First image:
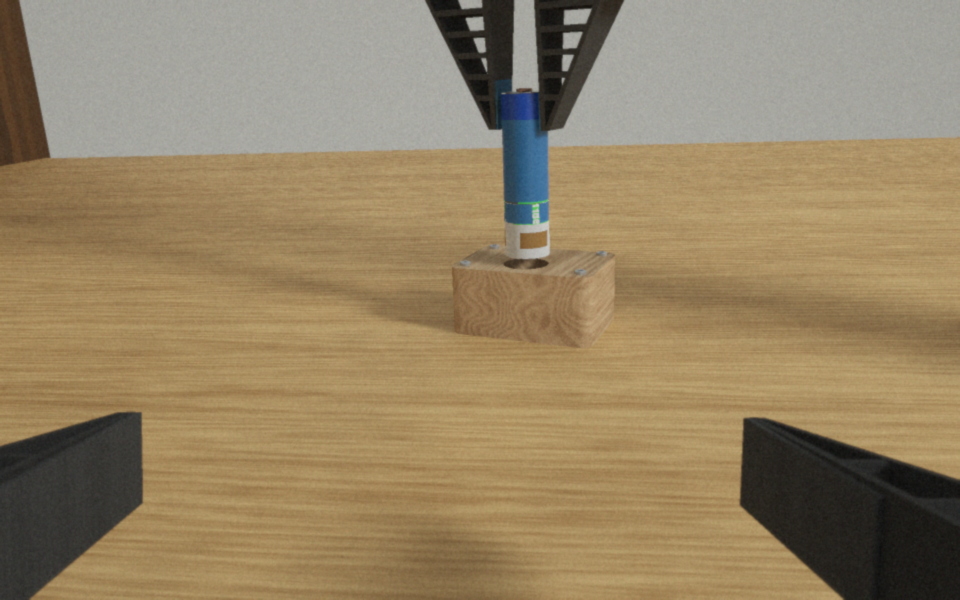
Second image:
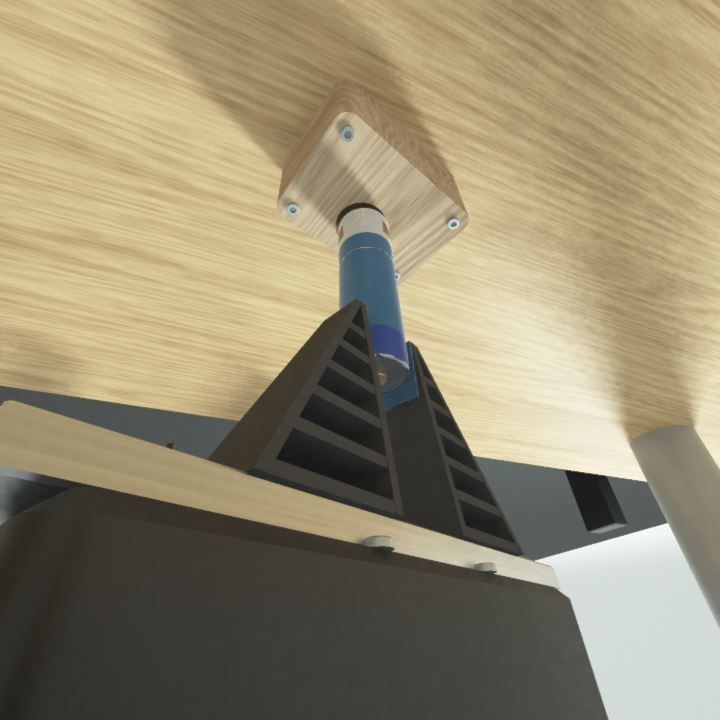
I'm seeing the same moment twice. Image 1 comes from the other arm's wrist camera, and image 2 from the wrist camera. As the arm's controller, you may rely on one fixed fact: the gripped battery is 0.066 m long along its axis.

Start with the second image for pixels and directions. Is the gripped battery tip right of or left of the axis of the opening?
Right

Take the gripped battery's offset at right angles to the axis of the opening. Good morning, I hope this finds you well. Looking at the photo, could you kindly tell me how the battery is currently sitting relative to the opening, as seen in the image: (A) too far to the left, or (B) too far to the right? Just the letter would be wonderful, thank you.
B

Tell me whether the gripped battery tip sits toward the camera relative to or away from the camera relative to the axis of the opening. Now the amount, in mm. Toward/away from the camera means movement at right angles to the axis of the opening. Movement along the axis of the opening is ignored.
Toward, 1 mm

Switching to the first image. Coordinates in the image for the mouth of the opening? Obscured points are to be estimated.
(526, 263)

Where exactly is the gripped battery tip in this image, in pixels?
(527, 254)

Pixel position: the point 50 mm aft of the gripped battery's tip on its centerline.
(525, 131)

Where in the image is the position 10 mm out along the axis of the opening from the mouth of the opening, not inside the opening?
(525, 240)

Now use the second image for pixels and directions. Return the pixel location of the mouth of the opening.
(360, 226)

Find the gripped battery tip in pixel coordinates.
(363, 230)

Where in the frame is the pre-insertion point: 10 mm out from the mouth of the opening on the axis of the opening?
(362, 242)

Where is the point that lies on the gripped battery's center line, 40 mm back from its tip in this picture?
(369, 308)

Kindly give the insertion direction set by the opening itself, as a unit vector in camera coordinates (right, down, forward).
[-0.04, -0.79, 0.61]

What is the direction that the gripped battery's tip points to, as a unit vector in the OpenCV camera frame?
[-0.04, -0.79, 0.61]

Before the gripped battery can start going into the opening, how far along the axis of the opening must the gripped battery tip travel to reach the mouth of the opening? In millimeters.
4 mm

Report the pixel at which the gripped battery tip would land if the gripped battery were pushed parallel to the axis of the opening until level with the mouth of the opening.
(363, 224)

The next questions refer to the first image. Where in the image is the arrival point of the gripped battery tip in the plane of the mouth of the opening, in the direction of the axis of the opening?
(527, 263)

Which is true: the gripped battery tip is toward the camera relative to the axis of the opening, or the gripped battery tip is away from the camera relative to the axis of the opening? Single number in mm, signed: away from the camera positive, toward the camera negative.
+1
